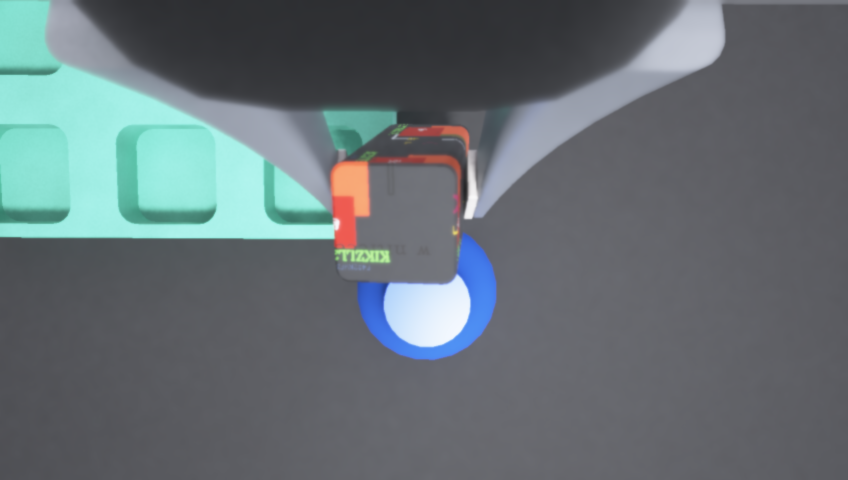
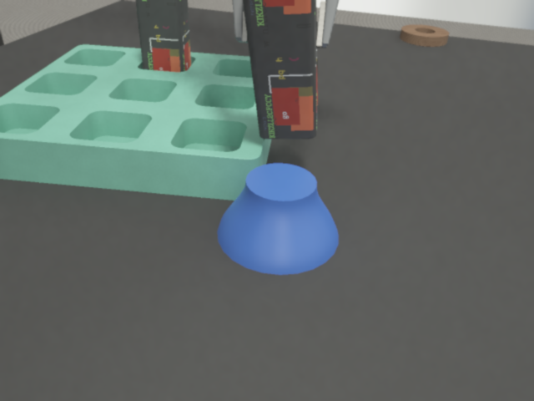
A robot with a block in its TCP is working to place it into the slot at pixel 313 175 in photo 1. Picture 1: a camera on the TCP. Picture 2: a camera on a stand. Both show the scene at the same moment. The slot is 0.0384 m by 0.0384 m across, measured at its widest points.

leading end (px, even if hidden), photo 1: [427, 166]
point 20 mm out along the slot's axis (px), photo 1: [302, 174]
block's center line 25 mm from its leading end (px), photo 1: [419, 179]
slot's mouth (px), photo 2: [210, 134]
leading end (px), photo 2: [289, 122]
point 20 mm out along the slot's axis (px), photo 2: [209, 100]
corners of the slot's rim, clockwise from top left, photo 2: [185, 117], [248, 122], [238, 153], [167, 146]
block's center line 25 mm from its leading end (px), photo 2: [286, 83]
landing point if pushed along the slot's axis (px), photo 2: [288, 137]
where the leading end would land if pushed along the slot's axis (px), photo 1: [427, 167]
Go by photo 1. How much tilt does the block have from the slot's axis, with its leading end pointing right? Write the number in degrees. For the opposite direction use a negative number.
6.0
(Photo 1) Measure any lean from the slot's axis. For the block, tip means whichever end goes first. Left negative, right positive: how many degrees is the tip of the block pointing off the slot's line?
6.0°
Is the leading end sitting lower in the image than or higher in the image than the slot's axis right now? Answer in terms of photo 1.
higher
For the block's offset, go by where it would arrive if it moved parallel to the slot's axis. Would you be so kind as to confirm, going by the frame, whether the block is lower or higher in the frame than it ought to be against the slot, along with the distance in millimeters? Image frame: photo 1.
Higher, 3.2 mm
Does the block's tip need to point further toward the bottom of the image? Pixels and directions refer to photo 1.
Yes
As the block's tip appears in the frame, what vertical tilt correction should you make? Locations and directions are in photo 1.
Tip tilted down
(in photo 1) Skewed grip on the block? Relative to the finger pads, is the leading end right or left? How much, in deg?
5.9° right
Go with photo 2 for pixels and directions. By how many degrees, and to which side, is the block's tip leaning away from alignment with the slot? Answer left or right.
7.5 degrees, right
